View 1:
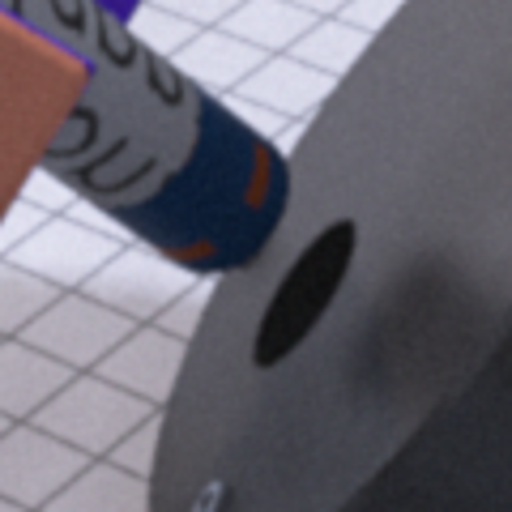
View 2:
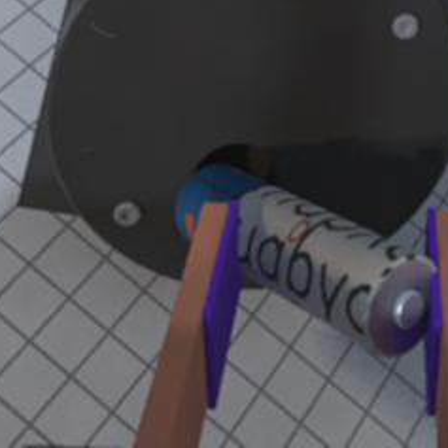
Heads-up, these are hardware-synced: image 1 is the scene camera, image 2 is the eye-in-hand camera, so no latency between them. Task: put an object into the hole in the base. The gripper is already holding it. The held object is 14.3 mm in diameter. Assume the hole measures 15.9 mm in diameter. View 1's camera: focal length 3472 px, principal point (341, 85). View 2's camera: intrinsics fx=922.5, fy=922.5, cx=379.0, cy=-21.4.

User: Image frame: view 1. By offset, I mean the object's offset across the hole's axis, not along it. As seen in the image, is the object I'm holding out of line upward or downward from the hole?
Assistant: upward

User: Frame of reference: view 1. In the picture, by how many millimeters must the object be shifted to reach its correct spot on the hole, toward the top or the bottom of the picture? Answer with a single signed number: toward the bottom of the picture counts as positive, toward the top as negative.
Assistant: +2.9 mm

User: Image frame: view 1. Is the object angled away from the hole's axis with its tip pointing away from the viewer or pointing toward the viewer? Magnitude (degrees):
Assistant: away, 31 degrees

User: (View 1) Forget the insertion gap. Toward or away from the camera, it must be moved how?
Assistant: Toward the camera

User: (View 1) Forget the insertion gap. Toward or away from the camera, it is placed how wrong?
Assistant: Too far away from the camera
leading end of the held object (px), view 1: (226, 205)
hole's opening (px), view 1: (304, 293)
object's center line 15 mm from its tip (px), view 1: (133, 135)
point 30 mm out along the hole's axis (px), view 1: (31, 118)
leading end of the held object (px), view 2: (210, 203)
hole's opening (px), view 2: (235, 180)
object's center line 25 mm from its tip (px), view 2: (295, 248)
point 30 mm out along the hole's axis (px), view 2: (248, 283)
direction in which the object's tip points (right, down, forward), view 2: [-0.66, -0.10, 0.74]
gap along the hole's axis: 0.0094 m
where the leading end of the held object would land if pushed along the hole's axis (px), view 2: (208, 175)
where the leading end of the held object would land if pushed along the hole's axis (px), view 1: (309, 258)

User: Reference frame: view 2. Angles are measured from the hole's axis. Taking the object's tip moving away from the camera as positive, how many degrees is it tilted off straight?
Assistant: 10°
